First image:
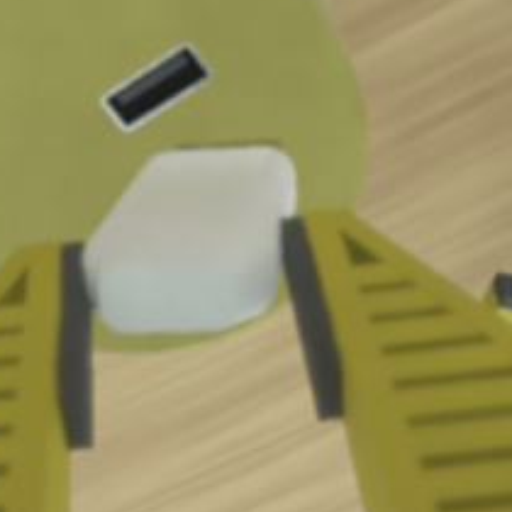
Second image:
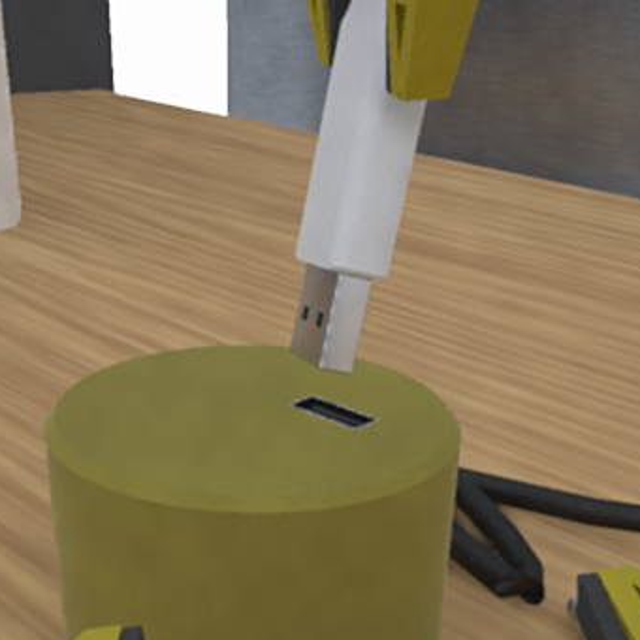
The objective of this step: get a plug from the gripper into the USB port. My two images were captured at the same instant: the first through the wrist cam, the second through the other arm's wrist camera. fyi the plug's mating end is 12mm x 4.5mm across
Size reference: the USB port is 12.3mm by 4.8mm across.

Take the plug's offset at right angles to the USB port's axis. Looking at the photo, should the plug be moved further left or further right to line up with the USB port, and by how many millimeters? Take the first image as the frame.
Further left, 8 mm
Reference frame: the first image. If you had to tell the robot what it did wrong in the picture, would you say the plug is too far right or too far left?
I'd say it's too far right.
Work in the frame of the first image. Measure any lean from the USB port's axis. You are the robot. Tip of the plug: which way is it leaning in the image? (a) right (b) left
a
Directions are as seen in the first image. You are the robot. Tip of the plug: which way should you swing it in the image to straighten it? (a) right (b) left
b
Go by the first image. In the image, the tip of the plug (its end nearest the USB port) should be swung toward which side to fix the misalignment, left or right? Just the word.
left
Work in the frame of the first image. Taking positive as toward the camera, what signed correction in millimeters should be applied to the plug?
+5 mm
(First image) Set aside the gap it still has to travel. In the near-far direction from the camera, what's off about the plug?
It's too far from the camera.
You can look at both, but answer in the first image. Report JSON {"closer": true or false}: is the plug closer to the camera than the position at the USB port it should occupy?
{"closer": false}
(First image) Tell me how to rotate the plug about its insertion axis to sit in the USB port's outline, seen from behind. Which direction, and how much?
Counterclockwise, 29 degrees
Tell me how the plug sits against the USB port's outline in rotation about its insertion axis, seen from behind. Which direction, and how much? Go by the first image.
Clockwise, 29 degrees
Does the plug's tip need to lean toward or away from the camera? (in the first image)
It needs to lean toward the camera.
